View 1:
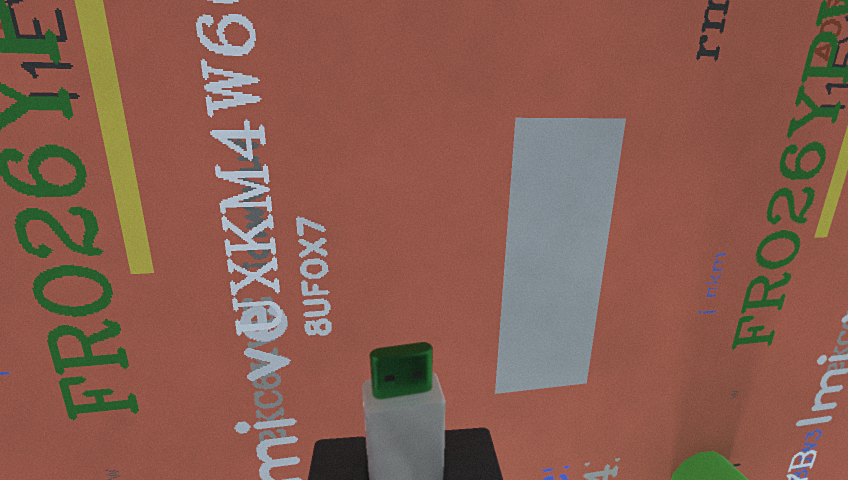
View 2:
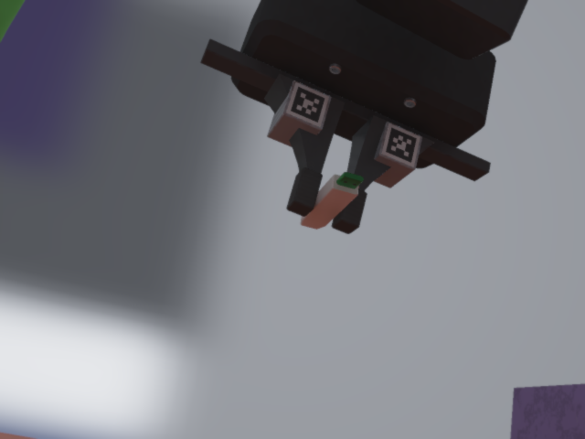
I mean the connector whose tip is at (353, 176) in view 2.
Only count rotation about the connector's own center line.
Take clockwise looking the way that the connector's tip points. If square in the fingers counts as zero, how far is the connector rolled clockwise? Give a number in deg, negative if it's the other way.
7
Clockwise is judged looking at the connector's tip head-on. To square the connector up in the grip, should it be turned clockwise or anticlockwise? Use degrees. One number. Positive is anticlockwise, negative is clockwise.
-7
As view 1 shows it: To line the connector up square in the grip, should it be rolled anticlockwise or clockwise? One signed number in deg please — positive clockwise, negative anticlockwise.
7
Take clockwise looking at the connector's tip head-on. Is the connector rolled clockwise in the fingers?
No
